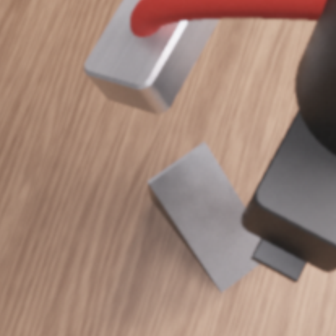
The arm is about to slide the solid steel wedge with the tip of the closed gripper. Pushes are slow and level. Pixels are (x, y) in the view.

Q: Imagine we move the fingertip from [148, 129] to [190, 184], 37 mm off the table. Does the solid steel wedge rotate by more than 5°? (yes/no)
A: no

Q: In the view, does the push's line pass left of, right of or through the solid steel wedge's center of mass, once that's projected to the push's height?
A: Through it

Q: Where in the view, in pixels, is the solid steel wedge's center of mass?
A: [201, 207]

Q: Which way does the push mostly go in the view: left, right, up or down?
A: down
